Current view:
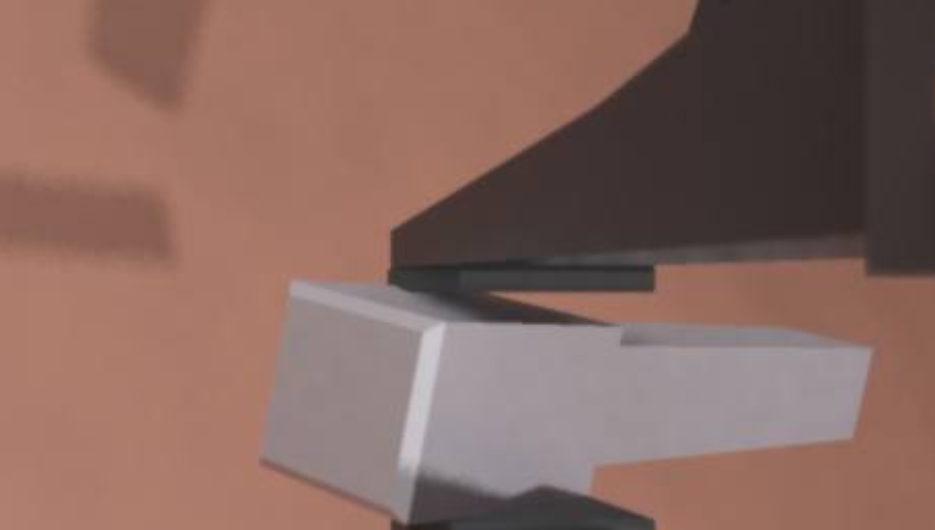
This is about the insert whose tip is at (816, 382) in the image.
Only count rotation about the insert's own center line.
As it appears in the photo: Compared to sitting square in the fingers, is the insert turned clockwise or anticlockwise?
Clockwise
